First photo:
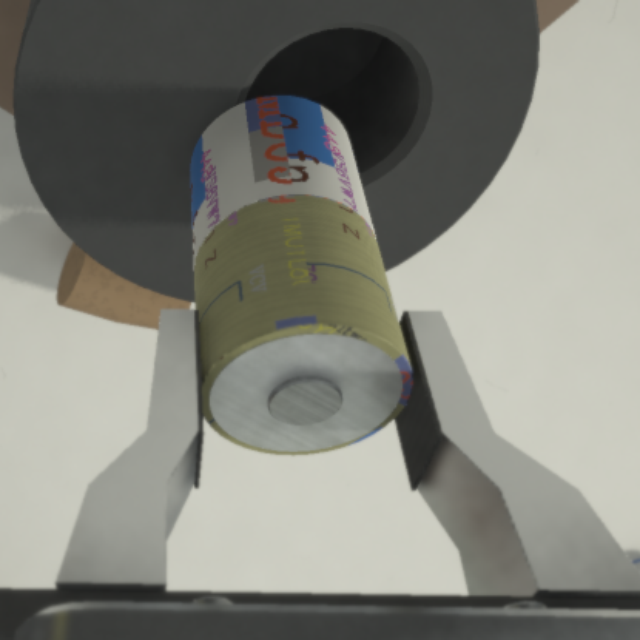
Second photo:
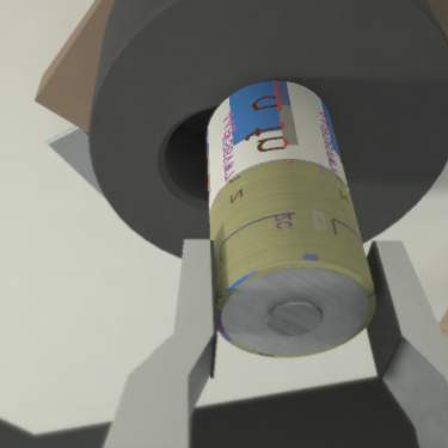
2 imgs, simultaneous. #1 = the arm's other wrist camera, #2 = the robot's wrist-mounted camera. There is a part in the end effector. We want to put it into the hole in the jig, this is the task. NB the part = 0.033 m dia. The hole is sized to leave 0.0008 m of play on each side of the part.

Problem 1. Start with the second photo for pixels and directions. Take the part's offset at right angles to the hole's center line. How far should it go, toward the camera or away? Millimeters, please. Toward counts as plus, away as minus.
-8.5 mm

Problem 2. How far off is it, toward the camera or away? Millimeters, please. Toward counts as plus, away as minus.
+8.5 mm

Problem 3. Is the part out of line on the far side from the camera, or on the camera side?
On the camera side, 8.5 mm.

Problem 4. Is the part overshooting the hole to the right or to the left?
right
